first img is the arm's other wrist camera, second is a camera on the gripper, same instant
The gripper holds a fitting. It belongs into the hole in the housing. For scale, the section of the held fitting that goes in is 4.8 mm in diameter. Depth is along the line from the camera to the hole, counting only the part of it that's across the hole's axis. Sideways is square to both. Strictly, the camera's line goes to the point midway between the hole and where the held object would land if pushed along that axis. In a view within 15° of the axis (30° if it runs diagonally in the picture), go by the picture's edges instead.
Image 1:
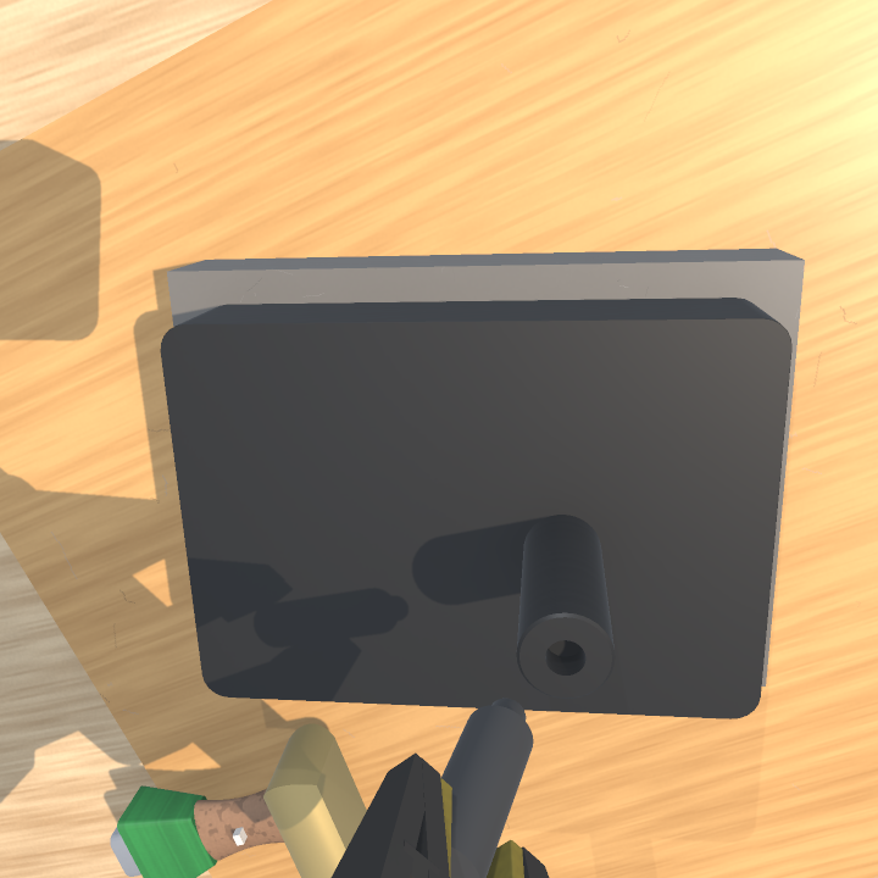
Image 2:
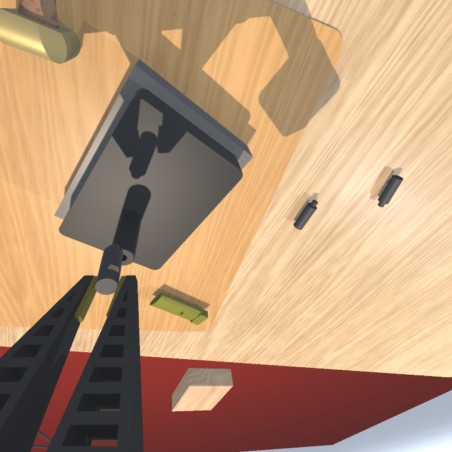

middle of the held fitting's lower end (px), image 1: [508, 713]
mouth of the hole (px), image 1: [565, 658]
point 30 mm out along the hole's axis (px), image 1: [570, 821]
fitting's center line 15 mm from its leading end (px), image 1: [477, 790]
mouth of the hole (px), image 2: [121, 257]
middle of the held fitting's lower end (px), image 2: [114, 247]
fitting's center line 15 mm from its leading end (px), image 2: [110, 266]
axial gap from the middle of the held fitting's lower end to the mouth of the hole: 2.8 mm
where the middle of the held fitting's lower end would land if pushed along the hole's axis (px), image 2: [115, 243]
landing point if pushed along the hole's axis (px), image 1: [509, 700]
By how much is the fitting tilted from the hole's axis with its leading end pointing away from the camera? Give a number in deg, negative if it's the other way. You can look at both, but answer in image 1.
-1
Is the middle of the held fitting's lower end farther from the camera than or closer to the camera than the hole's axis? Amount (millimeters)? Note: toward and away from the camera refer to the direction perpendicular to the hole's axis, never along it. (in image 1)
7.0 mm farther
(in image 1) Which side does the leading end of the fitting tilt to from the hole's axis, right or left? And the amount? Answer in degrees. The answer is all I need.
11 deg right
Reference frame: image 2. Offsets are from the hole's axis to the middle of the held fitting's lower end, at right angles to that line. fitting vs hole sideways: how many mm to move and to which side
4.5 mm, right
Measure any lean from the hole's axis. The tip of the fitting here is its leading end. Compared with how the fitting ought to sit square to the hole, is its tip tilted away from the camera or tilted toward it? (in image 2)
Away from the camera
